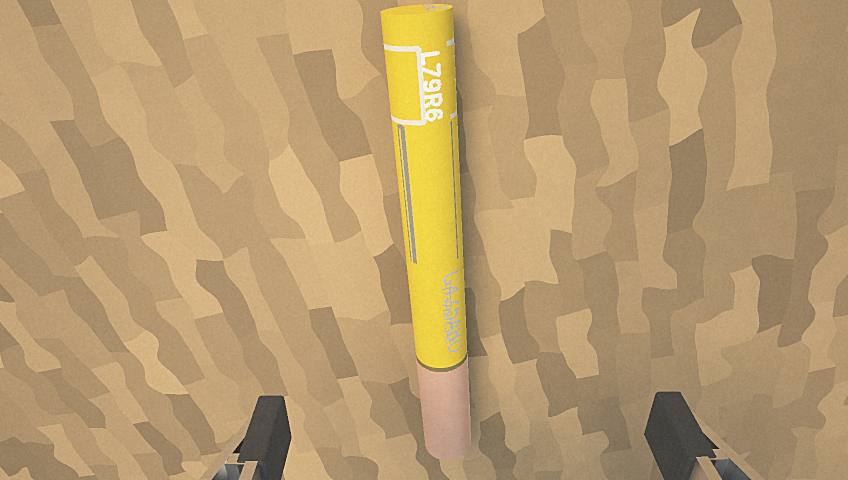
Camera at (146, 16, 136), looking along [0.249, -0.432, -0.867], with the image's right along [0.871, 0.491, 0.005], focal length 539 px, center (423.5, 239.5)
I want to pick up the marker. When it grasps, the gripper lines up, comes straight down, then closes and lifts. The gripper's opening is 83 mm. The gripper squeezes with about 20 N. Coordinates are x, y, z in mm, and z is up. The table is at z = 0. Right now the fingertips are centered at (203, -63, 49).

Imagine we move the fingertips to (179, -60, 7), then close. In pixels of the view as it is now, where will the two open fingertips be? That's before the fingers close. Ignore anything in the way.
(243, 267) and (535, 264)

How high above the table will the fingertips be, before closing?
7 mm

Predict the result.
It's held firmly, and lifts cleanly.
